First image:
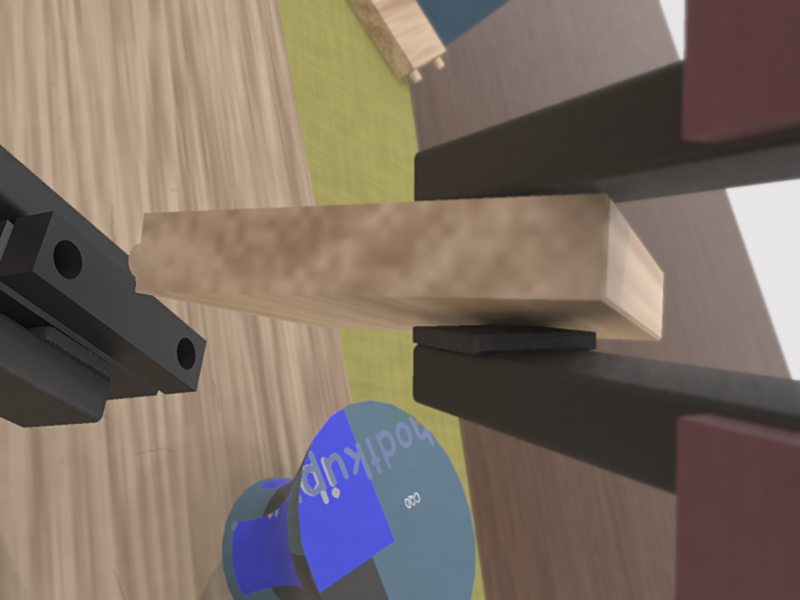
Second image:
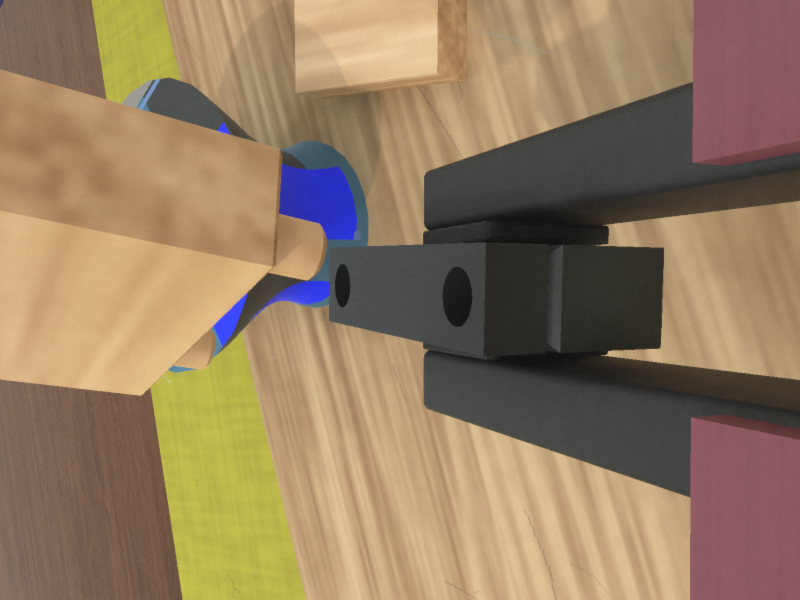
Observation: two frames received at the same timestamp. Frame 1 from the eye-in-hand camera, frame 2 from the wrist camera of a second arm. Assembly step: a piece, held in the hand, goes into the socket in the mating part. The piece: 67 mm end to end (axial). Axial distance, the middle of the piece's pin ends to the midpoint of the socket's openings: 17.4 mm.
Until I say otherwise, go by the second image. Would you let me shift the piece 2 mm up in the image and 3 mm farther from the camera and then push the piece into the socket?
Not yet. Tilt the piece's rear end 10° down in the image and 3° farther from the camera, pivoting on its tip. Twist it 22° clockwise, as seen from its rear end. Then make that move, and slide it straight in.
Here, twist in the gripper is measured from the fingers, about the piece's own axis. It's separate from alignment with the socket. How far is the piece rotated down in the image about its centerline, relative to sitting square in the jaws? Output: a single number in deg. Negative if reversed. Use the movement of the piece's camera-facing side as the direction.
9
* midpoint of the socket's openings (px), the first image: [133, 311]
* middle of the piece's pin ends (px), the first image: [213, 279]
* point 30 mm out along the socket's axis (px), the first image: [290, 289]
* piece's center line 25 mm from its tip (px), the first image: [347, 280]
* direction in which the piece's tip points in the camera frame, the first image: [-0.90, -0.02, 0.43]
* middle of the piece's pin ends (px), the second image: [255, 309]
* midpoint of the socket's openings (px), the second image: [390, 290]
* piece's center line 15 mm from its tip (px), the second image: [110, 283]
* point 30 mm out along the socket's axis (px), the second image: [129, 290]
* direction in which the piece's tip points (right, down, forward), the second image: [0.87, 0.18, 0.46]
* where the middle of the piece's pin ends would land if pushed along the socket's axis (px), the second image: [401, 307]
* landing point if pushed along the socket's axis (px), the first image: [124, 292]
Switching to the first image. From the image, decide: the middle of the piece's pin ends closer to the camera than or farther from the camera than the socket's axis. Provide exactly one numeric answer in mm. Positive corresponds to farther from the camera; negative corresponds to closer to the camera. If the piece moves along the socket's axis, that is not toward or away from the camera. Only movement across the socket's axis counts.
-1
